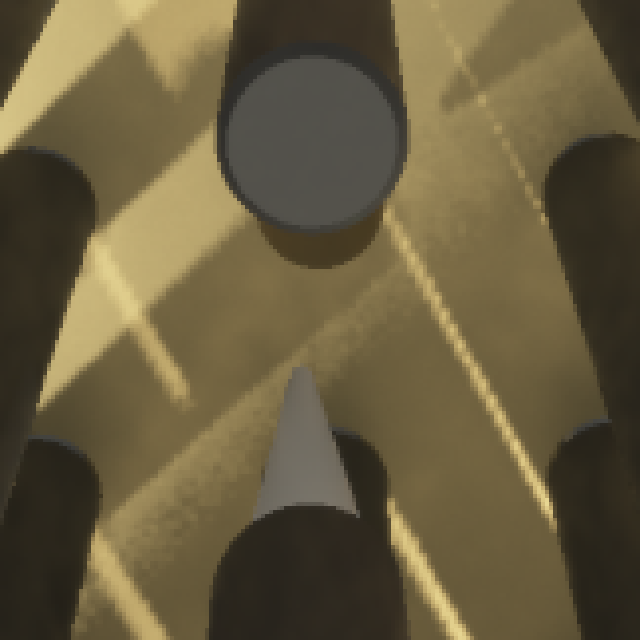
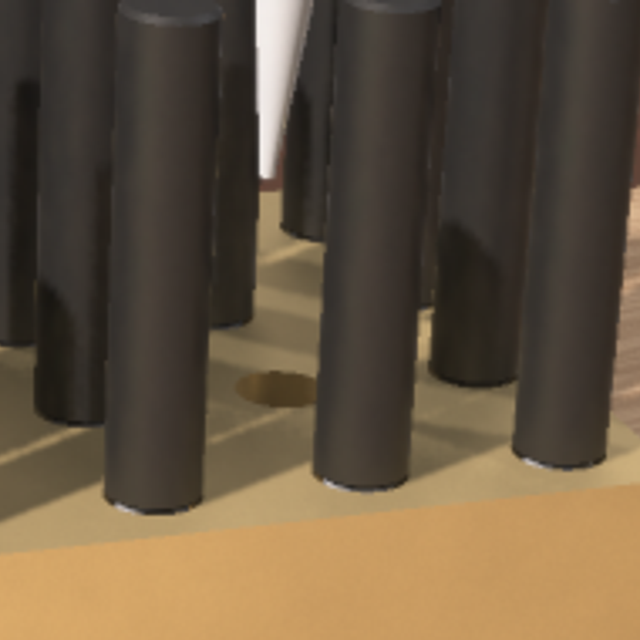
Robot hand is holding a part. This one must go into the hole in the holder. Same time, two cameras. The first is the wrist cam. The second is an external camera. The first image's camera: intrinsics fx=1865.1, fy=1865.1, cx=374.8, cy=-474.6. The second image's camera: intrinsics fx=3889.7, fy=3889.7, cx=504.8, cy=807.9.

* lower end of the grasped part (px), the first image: x=301, y=377
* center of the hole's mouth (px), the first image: x=320, y=204
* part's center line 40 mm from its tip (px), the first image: x=307, y=589
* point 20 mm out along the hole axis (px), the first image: x=320, y=271
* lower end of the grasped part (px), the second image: x=267, y=175
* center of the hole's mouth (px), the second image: x=281, y=389
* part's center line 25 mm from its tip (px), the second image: x=281, y=28
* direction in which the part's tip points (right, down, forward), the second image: [-0.12, 0.87, 0.48]
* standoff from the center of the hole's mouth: 37.3 mm
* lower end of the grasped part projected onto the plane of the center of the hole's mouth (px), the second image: x=256, y=387
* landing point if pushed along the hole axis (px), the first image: x=304, y=234
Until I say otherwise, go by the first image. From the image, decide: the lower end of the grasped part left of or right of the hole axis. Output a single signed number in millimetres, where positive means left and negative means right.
1.8
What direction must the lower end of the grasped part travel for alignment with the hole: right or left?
right
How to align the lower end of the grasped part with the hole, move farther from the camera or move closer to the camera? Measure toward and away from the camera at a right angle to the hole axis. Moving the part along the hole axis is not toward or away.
closer
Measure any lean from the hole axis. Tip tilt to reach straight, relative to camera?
2° toward the camera.
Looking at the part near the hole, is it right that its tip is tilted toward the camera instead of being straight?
No
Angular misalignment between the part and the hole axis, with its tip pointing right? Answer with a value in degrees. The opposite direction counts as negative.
-1
